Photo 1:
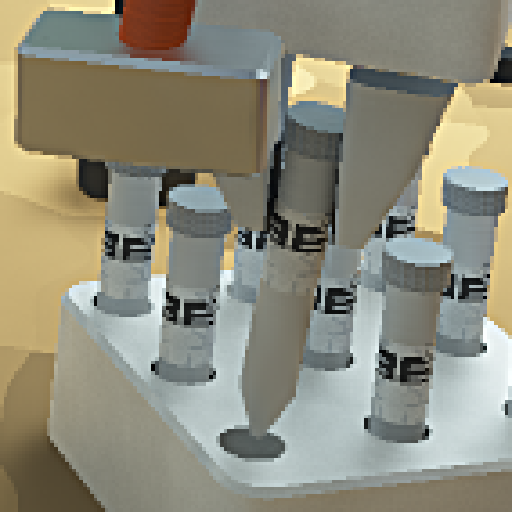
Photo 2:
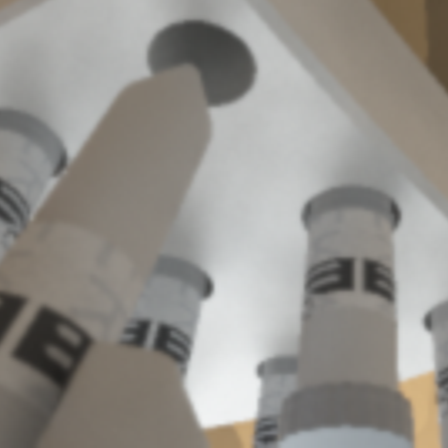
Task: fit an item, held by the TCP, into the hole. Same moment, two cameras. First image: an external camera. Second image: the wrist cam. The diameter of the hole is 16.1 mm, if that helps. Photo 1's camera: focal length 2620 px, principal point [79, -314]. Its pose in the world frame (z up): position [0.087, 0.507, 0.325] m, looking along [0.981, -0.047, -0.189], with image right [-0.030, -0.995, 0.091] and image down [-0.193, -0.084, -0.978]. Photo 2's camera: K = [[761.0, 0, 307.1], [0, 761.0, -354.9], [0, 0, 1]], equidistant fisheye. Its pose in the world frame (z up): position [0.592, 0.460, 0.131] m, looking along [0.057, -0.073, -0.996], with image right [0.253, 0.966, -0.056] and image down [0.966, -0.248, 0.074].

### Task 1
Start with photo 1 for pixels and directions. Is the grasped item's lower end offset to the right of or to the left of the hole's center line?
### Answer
Right

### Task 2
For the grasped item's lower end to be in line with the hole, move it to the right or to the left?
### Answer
Left

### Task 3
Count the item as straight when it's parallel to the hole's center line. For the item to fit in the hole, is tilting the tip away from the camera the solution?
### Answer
No

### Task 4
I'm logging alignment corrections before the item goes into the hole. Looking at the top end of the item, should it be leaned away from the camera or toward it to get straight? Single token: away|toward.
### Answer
away

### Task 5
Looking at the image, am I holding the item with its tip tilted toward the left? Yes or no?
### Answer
Yes

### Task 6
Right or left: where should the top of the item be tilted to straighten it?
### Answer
left
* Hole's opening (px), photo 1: [251, 443]
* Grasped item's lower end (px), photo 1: [257, 433]
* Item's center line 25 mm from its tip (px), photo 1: [277, 338]
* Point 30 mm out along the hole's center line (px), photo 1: [265, 324]
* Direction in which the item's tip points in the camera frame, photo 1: [-0.16, 0.95, 0.26]
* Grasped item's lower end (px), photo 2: [188, 73]
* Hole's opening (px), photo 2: [201, 65]
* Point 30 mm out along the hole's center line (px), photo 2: [155, 208]
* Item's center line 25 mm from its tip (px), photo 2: [128, 181]
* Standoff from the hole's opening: 3.0 mm
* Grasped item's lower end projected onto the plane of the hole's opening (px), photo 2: [192, 61]
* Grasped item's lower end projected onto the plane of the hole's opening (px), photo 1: [256, 445]

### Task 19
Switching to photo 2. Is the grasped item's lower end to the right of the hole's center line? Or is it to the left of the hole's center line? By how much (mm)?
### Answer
1.4 mm left

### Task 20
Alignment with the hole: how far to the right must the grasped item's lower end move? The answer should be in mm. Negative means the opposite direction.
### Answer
+1.4
